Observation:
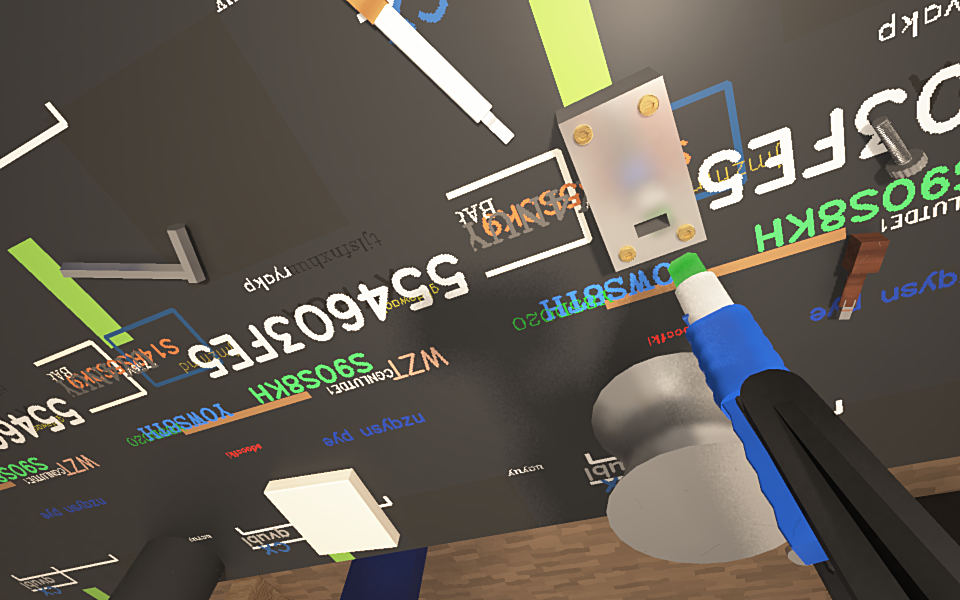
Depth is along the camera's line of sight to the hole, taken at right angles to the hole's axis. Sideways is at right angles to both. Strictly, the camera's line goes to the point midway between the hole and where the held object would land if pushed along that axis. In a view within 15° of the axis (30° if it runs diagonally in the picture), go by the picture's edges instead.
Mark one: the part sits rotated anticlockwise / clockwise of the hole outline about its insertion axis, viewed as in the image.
anticlockwise
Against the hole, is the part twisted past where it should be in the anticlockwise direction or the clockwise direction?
anticlockwise
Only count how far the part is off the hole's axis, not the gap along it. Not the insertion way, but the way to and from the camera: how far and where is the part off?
10 mm too far from the camera
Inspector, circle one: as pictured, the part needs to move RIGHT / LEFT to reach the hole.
Left
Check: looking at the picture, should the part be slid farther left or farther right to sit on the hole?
Farther left
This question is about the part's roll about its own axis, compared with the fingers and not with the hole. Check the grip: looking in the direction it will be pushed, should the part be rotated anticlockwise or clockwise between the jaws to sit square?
It should be rotated clockwise between the jaws.
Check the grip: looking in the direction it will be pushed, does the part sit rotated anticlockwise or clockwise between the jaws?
It sits rotated anticlockwise between the jaws.
